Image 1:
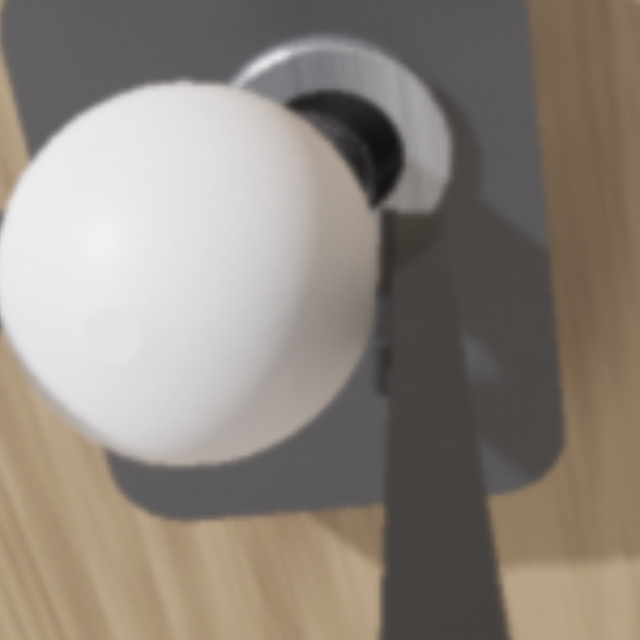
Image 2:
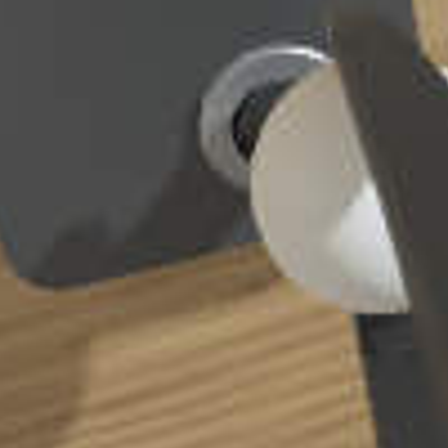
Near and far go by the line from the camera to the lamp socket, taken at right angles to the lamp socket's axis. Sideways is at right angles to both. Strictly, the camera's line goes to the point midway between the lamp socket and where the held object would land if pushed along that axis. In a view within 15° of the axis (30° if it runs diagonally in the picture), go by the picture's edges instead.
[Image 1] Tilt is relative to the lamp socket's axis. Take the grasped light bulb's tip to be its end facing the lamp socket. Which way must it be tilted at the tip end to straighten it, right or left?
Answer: left

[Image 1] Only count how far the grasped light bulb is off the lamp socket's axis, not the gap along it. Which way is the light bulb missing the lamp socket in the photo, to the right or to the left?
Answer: It's missing it to the left.

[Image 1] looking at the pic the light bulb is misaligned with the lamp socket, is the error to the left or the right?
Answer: to the left

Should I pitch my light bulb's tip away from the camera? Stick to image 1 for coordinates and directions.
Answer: No.

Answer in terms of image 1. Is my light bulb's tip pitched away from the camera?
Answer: Yes.
